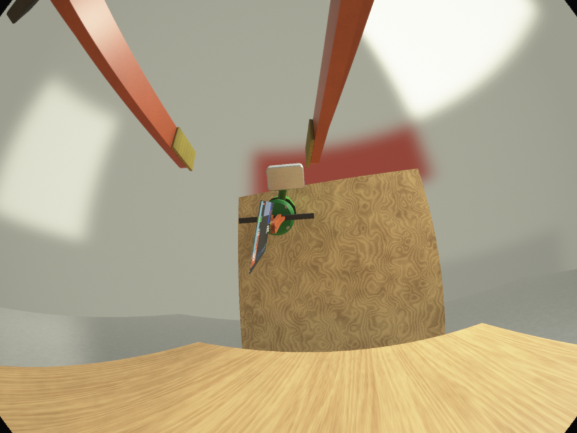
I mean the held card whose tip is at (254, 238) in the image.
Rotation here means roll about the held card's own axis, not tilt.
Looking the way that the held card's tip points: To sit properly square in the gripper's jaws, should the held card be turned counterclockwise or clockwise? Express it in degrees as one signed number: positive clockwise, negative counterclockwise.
14
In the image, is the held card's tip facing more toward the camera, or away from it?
toward
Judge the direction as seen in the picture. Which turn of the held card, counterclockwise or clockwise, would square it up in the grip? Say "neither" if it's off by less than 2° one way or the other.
counterclockwise
